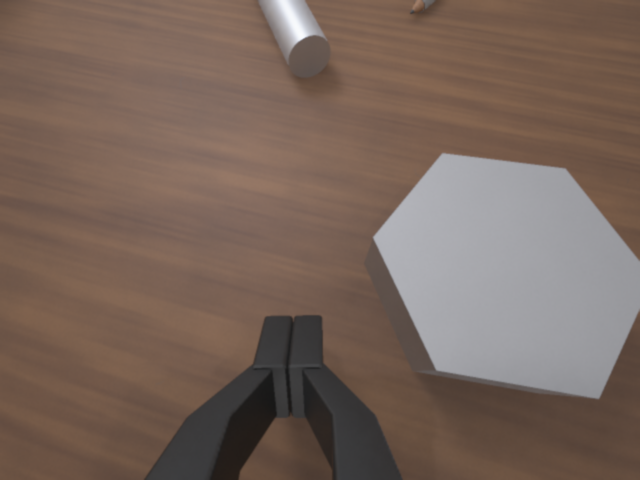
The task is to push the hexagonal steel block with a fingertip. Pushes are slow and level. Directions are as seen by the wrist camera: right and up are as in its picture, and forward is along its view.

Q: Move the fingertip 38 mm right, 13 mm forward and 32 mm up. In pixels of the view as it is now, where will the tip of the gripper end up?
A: [398, 244]

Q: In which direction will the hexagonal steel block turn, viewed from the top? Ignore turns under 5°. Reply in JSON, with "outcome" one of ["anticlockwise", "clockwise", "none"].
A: {"outcome": "clockwise"}

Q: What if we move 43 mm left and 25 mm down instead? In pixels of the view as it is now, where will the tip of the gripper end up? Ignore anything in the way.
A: [166, 414]

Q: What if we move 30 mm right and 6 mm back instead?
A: [385, 345]

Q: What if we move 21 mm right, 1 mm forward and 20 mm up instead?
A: [356, 280]

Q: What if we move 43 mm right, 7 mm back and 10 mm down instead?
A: [429, 375]
